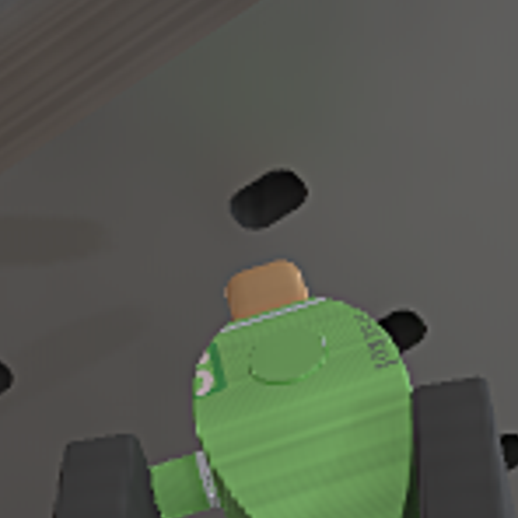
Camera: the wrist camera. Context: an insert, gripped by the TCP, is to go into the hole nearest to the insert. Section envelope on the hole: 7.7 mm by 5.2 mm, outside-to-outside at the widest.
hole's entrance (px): (268, 199)
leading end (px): (263, 285)
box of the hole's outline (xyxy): [228, 169, 307, 229]
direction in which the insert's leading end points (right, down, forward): [-0.20, -0.49, 0.85]
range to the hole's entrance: 15.2 cm
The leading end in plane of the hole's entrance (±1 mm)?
no
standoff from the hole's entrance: 6.5 mm
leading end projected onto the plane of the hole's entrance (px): (258, 245)
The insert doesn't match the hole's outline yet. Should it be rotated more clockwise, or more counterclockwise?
It should be rotated more counterclockwise.
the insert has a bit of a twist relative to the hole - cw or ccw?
cw
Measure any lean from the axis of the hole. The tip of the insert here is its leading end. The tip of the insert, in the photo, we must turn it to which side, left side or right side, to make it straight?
right
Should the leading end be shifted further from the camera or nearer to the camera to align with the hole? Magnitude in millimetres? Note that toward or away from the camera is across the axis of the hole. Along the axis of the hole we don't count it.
5.1 mm nearer
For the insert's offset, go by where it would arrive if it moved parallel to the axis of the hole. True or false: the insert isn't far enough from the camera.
False
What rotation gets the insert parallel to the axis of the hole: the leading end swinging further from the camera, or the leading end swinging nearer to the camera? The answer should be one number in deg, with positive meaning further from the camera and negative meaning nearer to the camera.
-2
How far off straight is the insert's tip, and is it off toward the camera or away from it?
2°, away from the camera
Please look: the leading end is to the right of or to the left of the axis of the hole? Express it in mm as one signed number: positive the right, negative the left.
-1.5
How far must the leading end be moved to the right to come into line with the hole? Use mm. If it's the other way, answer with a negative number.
1.5
